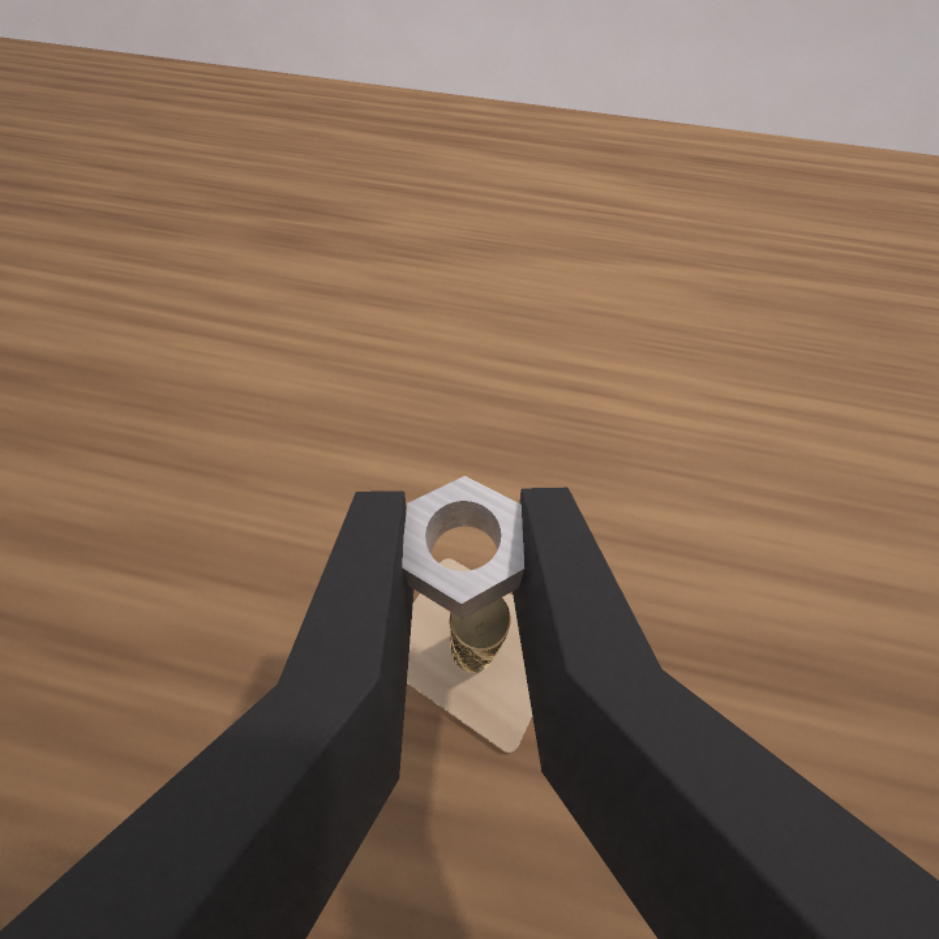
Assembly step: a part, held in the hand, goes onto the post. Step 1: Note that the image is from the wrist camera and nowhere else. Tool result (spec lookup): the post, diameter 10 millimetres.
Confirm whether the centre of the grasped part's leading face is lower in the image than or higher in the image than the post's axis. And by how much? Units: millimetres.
higher, 7.3 mm

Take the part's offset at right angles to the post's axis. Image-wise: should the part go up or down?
Down

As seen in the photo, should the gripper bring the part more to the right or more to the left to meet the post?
It should bring it more to the right.

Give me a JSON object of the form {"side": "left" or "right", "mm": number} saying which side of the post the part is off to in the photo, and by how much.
{"side": "left", "mm": 2.7}

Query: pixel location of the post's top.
(480, 617)

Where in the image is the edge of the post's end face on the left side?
(450, 617)

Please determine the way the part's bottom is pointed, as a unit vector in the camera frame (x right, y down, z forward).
[0.01, 0.54, 0.84]

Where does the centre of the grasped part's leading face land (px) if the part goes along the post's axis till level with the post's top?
(463, 571)
